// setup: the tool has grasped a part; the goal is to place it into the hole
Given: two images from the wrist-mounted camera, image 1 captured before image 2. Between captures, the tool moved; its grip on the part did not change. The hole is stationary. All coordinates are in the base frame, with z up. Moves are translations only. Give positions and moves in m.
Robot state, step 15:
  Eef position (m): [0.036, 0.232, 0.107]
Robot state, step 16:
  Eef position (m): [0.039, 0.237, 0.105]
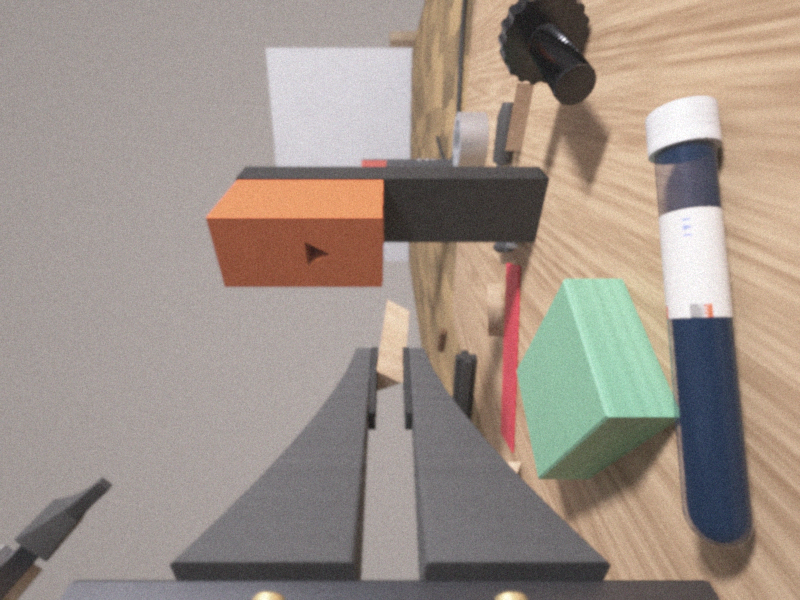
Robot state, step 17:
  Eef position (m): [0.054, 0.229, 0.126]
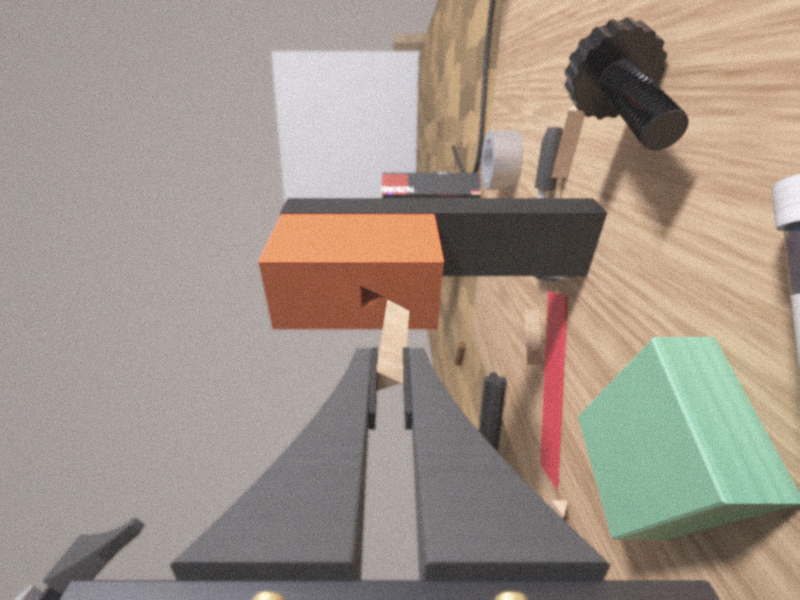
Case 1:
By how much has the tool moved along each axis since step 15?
[0.018, -0.003, 0.019]
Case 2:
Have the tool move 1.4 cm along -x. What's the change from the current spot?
[-0.014, 0.000, 0.000]
